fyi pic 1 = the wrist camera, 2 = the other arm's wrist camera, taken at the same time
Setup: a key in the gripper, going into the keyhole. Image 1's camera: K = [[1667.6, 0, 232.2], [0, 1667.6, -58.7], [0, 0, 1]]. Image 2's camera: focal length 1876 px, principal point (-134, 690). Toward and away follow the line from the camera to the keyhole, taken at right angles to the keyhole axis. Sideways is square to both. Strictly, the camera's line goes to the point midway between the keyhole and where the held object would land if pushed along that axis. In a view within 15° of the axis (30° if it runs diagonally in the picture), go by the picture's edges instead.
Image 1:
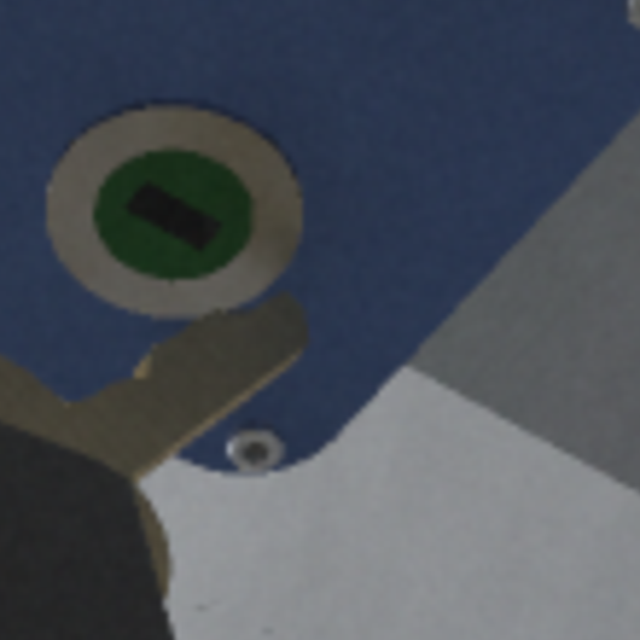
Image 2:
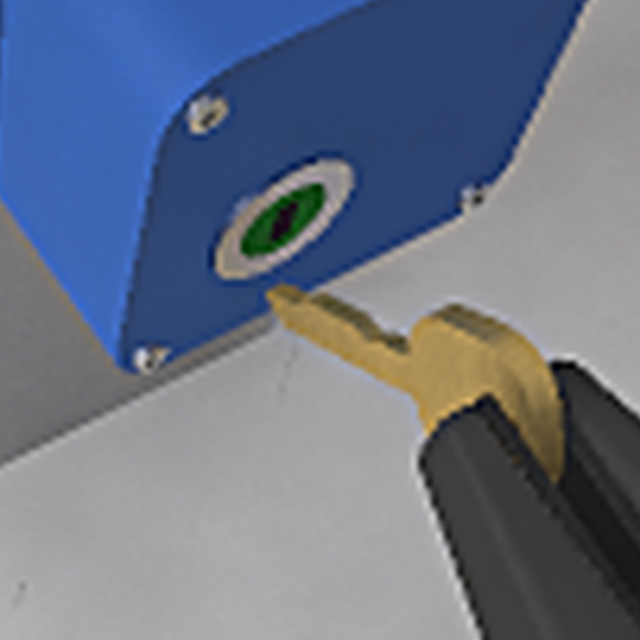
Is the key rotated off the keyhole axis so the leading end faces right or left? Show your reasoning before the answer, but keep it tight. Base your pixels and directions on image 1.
Leading end at (285, 311)
30 mm back along its center line: (83, 451)
If it were straight, that would be at (290, 618)
The difference has a component of 212.6 px left
At about 15.74 px/mm, that's 212.6 / 15.74 = 13.5 mm
Its rear end leans asin(13.5 / 30) = 27° that way, so its leading end points right
So: Right

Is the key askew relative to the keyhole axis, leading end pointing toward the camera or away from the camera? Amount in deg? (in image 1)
Away, 19 deg

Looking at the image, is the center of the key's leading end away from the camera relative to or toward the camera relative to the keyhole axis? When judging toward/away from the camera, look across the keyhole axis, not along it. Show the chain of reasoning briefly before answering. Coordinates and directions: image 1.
Image 1: leading end at (285, 311), keyhole at (174, 216)
Image 2: leading end at (276, 293), keyhole at (283, 221)
Let g be the gap along the axis, d the offset away from image 1's camera, and s the offset to the right in image 1
s ≈ 9.1 mm
In image 1 it looks 6.7 mm out along the axis: 0.59 g + 0.8 d - 0.05 s = 6.7
In image 2 it looks 6.8 mm out along the axis: 0.91 g + 0.02 d + 0.41 s = 6.8
Solving: g = 3.2 mm, d = 6.6 mm
So: Away

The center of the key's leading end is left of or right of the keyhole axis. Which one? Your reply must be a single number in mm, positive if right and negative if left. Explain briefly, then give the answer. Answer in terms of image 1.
Leading end at (285, 311), keyhole at (174, 216)
Gap along the axis ≈ 3.2 mm
Pushed straight in, it lands at (285, 286)
Its miss has a component of 113.8 px right
Scale that way ≈ 12.45 px/mm
Offset = 113.8 / 12.45 = 9.1 mm
So: 9.1
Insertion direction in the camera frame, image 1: [0.02, -0.45, 0.89]
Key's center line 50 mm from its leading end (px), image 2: (538, 432)
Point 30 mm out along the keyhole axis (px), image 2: (421, 401)
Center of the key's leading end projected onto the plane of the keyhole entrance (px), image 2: (262, 275)
